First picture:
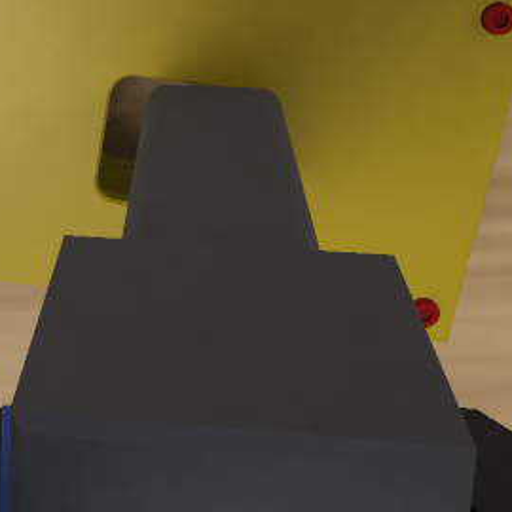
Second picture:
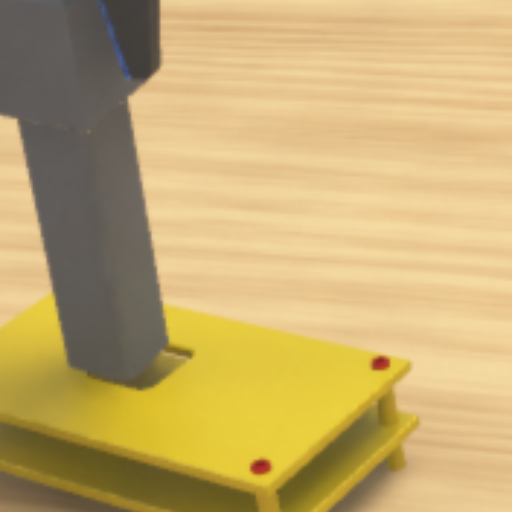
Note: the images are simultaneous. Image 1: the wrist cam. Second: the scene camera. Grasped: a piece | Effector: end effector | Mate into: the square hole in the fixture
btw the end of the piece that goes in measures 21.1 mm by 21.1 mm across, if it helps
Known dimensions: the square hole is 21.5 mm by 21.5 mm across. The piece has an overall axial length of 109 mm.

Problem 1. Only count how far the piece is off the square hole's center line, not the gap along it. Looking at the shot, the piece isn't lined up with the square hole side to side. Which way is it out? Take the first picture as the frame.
Right

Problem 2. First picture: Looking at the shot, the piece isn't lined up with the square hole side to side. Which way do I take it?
Left

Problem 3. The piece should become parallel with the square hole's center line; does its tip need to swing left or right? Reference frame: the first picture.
Left

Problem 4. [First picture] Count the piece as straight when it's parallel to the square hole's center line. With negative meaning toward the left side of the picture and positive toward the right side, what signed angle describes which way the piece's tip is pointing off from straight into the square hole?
+4°

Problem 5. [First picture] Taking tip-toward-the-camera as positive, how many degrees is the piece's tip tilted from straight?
-4 degrees

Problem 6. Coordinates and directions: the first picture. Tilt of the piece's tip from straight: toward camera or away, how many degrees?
Away, 4°

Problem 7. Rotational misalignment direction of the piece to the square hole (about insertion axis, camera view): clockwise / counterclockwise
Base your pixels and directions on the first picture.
counterclockwise
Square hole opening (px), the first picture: (170, 146)
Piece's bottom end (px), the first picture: (211, 150)
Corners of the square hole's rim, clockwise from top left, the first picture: (113, 74), (248, 92), (224, 216), (94, 198)
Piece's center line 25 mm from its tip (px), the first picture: (212, 204)
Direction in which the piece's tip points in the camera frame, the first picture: [0.15, -0.23, 0.96]
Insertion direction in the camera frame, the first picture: [0.05, -0.28, 0.96]
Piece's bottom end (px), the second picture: (118, 352)
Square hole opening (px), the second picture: (141, 362)
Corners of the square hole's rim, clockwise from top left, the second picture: (83, 374), (136, 335), (198, 351), (146, 391)
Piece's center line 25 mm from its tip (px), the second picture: (103, 272)
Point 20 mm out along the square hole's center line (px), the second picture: (125, 296)
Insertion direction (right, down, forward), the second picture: [0.12, 0.83, 0.54]
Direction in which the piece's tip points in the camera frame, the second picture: [0.06, 0.79, 0.61]
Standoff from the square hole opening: 2.6 mm
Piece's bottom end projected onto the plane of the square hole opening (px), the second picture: (120, 360)
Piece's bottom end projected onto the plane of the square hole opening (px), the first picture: (209, 144)

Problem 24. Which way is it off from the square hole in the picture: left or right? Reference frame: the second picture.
Left

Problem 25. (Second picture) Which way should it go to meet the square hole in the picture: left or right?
Right
